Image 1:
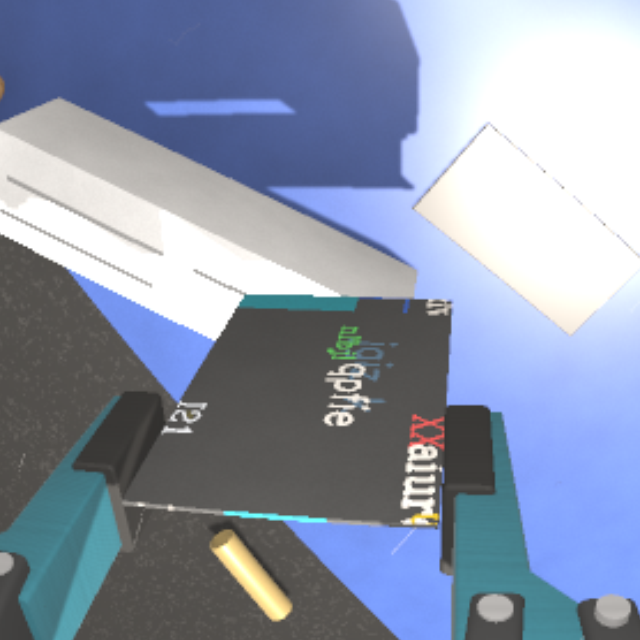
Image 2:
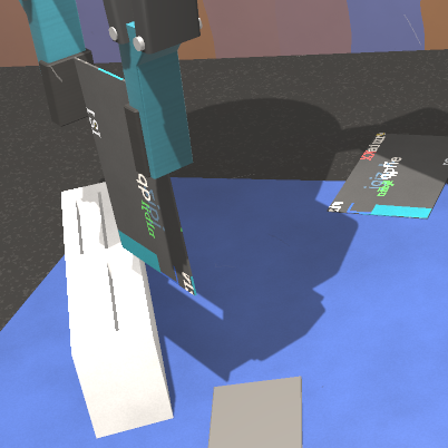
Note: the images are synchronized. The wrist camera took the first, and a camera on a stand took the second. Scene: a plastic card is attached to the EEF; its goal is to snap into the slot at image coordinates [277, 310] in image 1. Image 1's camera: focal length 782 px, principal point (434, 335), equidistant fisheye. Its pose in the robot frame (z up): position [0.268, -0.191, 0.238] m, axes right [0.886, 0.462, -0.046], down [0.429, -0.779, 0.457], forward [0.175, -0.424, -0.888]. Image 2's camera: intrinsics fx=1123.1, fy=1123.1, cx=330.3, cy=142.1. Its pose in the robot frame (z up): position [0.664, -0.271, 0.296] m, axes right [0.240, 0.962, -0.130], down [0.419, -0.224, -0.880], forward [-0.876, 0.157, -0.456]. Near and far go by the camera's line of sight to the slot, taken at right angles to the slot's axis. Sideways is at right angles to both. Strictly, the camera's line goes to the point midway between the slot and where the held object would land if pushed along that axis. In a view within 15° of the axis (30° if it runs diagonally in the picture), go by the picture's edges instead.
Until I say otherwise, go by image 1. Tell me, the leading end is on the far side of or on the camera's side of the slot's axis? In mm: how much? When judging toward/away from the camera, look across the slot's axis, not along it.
Camera's side, 19.9 mm
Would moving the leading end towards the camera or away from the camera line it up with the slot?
Away
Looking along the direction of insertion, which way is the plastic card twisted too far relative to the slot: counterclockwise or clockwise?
counterclockwise
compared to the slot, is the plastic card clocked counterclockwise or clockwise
counterclockwise
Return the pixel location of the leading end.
(347, 297)
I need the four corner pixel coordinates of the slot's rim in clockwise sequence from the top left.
(195, 268), (362, 348), (360, 352), (193, 272)
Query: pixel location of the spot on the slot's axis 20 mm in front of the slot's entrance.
(260, 343)
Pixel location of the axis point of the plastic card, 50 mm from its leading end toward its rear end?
(311, 401)
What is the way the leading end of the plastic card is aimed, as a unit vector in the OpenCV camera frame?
[0.05, -0.46, 0.89]
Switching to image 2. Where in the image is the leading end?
(157, 270)
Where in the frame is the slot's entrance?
(112, 293)
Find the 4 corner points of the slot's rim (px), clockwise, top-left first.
(106, 261), (109, 260), (119, 329), (115, 330)
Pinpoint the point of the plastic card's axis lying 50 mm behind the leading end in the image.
(131, 160)
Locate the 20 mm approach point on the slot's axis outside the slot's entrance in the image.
(101, 252)
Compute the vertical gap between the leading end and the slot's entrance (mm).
14.8 mm
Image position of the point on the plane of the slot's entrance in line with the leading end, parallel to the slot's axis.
(165, 300)
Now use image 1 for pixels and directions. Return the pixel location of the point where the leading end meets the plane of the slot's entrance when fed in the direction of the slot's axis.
(355, 275)
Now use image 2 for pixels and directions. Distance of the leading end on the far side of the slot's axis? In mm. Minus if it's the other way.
-15.9
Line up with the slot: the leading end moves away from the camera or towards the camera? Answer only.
Away
